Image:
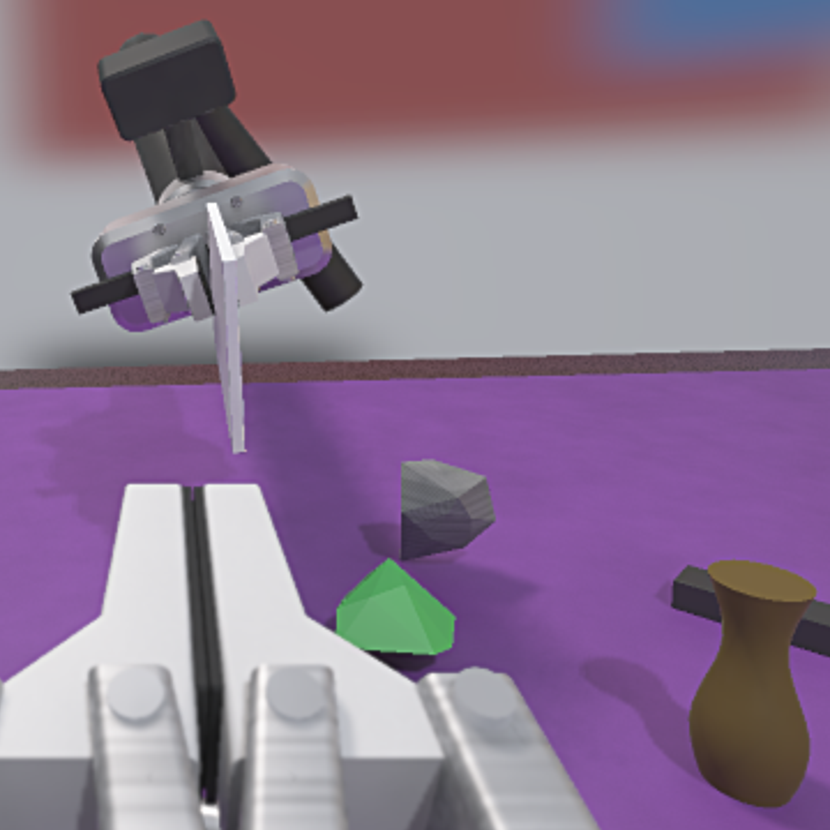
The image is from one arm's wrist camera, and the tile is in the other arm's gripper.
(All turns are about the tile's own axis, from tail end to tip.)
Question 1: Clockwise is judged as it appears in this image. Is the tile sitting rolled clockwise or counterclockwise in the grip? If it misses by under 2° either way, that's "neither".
Clockwise
